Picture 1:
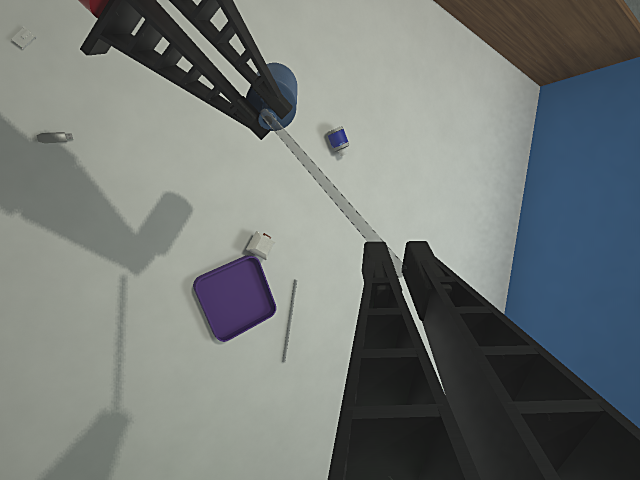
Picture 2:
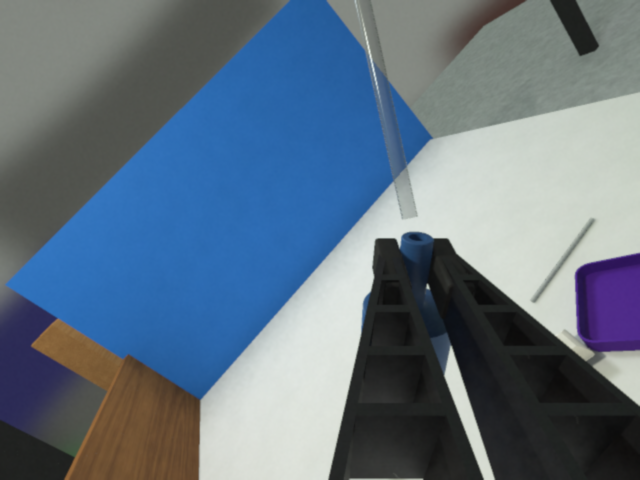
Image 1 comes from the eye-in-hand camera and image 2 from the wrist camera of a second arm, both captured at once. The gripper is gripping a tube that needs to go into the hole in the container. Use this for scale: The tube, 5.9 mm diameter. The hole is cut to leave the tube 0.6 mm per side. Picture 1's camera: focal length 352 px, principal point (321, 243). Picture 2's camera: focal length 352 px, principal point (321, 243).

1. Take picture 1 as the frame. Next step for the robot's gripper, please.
Swing the tube's rear end 29° left, pivoting on its leading end. Shift the tube 3.3 mm right and 8.1 mm away from the camera. Then push it straight in.
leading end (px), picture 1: (264, 112)
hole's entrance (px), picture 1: (267, 120)
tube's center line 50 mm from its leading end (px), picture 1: (297, 151)
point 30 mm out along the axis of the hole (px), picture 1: (263, 136)
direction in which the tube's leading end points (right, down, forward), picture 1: [-0.48, -0.66, 0.57]
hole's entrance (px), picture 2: (417, 237)
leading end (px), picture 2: (410, 218)
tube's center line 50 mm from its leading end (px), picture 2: (381, 86)
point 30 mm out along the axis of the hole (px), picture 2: (427, 162)
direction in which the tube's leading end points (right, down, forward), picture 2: [0.21, 0.98, -0.01]
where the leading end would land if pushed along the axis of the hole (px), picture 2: (406, 244)
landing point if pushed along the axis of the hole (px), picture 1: (265, 108)
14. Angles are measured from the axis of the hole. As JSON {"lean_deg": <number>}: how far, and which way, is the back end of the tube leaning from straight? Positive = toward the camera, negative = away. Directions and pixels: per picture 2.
{"lean_deg": -22}
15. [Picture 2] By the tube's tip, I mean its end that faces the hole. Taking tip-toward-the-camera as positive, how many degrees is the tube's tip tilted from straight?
22 degrees
